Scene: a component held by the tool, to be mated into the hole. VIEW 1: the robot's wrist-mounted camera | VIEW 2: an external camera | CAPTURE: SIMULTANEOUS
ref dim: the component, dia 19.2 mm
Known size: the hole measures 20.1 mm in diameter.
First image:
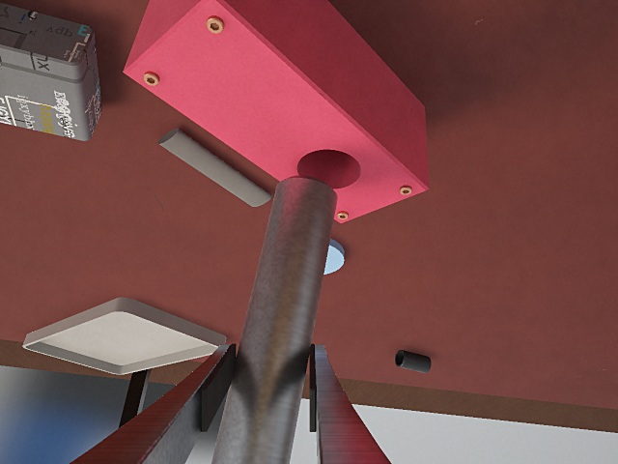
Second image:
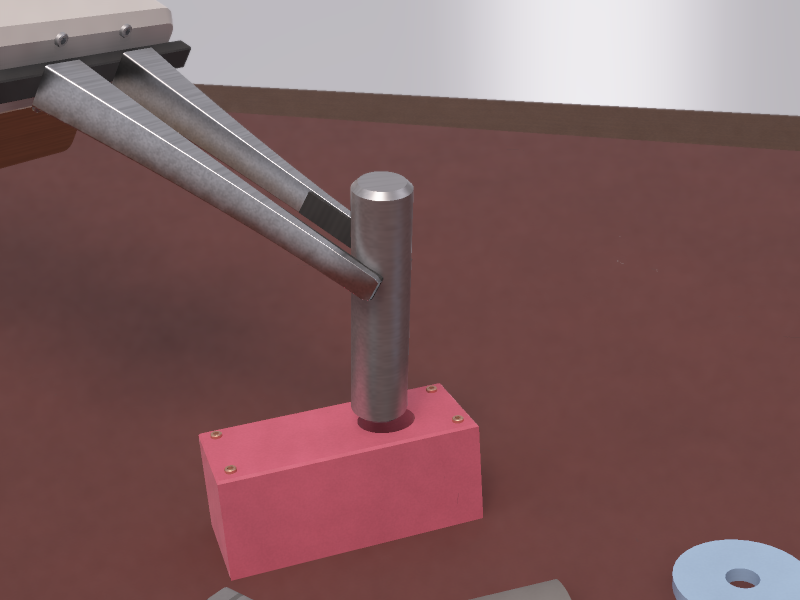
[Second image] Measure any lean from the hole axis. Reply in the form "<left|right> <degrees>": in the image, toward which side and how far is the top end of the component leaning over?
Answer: right 5

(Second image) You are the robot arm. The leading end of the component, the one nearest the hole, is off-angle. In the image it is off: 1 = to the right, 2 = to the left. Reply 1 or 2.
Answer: 2

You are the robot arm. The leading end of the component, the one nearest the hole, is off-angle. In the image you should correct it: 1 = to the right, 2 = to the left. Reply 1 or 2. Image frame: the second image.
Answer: 1

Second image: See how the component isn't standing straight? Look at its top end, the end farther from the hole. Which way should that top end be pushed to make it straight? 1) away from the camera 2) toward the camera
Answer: 1

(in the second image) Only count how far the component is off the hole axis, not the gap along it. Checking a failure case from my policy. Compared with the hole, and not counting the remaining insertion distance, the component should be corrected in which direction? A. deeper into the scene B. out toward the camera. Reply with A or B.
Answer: A

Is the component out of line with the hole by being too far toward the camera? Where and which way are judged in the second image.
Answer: Yes

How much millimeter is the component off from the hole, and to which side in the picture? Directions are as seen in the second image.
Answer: 2.1 mm to the left

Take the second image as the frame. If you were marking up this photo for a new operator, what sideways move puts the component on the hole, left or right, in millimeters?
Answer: Right, 2.1 mm
